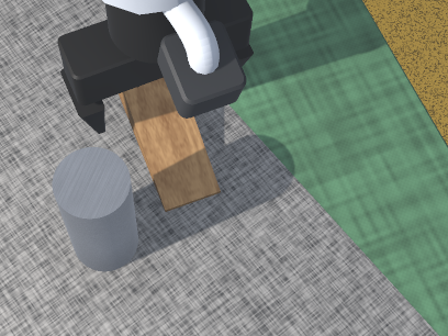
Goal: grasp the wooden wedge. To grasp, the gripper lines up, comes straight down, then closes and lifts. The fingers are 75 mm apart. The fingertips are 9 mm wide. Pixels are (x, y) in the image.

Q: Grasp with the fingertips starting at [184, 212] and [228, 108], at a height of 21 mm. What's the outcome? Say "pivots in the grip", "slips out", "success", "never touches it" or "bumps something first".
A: never touches it
